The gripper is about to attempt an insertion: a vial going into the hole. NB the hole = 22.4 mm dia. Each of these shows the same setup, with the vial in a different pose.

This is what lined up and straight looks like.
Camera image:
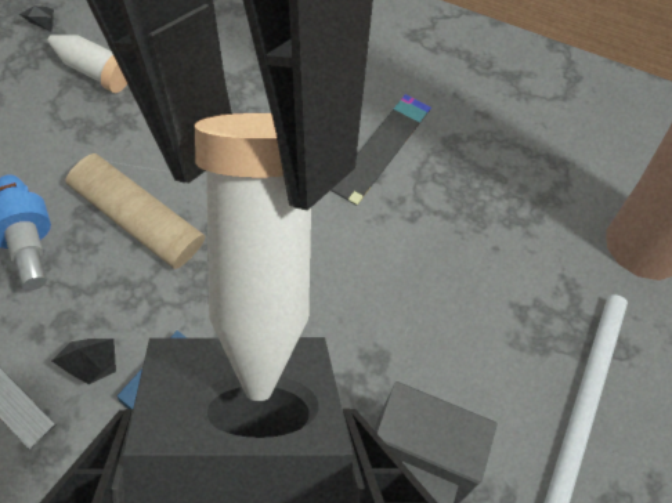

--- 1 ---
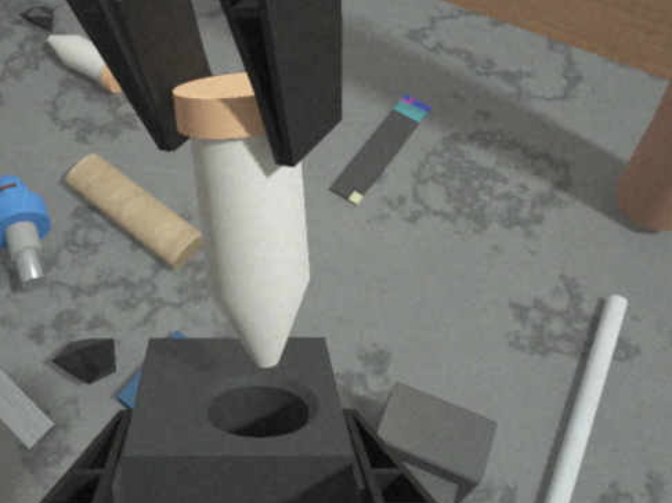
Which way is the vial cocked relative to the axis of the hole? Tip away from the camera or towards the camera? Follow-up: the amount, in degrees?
away, 2°

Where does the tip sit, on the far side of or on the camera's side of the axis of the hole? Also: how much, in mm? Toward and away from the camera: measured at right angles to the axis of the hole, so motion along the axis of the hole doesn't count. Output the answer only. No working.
camera's side, 1.3 mm
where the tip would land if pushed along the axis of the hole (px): [266, 406]

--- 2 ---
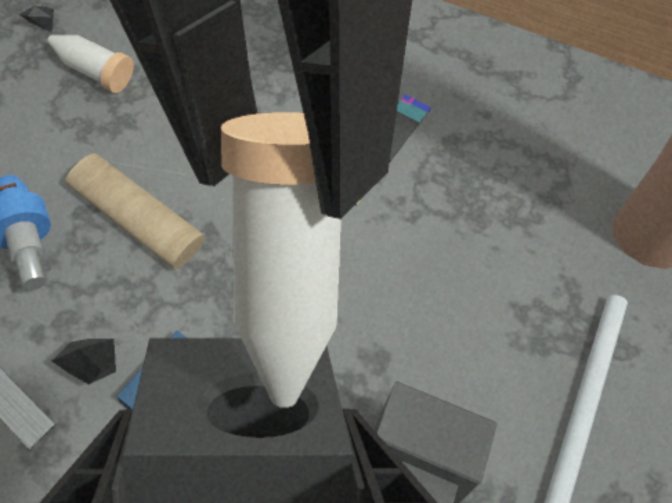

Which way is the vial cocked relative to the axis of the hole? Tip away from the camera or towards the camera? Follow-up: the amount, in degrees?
away, 2°

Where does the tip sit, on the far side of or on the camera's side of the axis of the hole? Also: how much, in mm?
camera's side, 3.3 mm
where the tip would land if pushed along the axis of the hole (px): [283, 412]

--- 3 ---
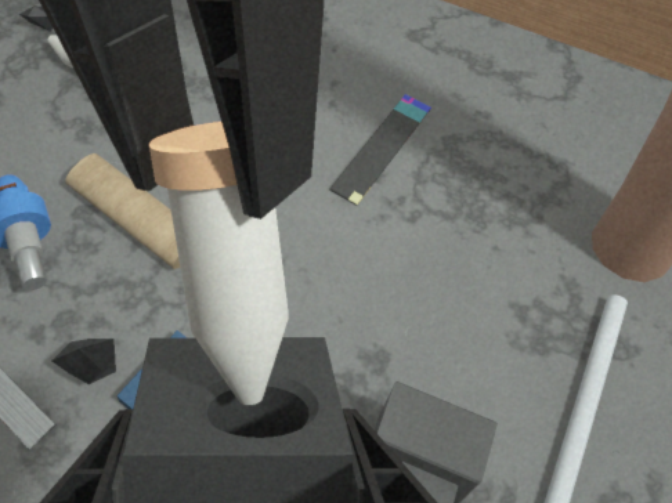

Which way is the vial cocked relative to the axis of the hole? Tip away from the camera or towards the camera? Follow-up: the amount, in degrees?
away, 1°

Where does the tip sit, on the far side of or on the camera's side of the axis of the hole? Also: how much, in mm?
far side, 1.3 mm
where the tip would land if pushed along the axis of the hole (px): [250, 400]
